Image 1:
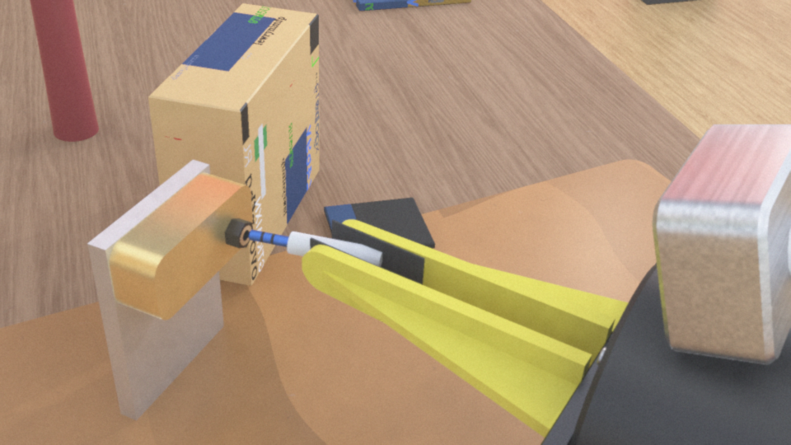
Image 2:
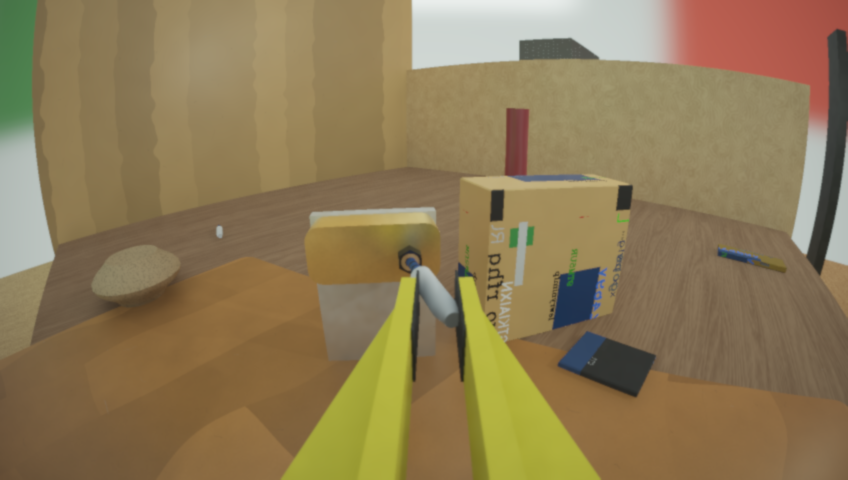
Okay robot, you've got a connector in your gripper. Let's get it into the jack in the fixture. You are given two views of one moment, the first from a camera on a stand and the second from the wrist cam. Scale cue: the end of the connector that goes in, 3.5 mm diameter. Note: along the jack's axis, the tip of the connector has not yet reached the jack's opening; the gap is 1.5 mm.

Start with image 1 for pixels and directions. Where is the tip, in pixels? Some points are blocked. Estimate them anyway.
(249, 234)

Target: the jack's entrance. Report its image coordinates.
(245, 235)

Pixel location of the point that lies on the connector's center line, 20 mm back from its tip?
(308, 245)

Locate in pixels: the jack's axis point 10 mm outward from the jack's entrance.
(272, 244)

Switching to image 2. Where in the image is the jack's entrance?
(410, 262)

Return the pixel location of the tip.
(410, 261)

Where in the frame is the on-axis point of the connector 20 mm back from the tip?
(426, 283)

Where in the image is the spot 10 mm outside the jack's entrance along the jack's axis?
(412, 273)

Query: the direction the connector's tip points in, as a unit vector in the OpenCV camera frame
[-0.31, -0.30, 0.90]

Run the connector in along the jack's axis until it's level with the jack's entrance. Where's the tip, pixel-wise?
(410, 259)

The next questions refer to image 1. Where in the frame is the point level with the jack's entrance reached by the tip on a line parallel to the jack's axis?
(245, 233)
